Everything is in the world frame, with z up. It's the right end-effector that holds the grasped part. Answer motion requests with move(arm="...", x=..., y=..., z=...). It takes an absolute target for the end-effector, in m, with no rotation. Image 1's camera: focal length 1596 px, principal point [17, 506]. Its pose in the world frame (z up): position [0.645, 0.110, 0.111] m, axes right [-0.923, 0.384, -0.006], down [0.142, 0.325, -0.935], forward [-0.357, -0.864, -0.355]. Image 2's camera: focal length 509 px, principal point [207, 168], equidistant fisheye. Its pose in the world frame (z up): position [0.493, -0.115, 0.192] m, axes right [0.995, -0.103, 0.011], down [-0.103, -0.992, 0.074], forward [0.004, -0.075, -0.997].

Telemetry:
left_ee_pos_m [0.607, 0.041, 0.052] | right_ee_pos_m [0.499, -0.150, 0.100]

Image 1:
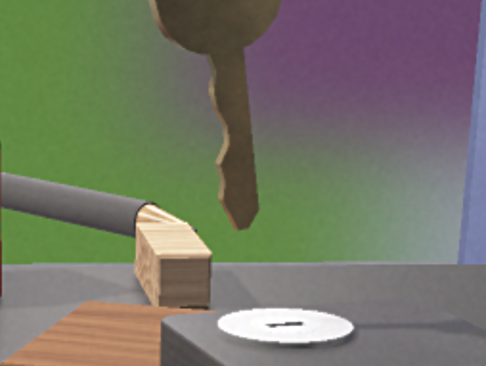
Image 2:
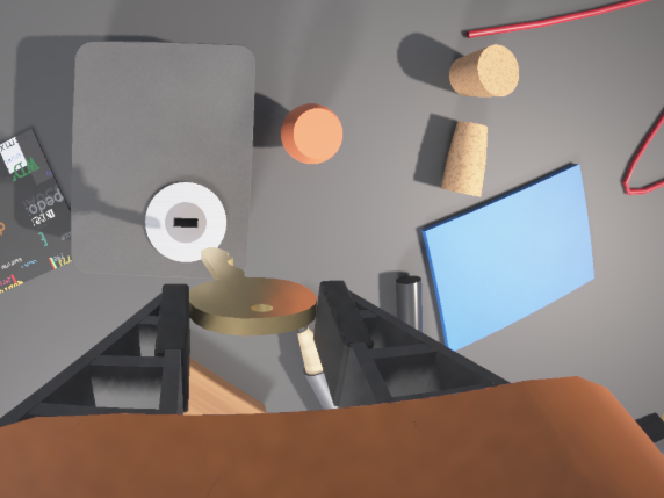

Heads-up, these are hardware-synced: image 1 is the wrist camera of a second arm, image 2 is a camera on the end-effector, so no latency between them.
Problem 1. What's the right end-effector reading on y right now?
-0.150

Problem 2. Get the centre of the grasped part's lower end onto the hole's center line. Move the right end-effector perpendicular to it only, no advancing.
move(arm="right", x=0.492, y=-0.144, z=0.100)
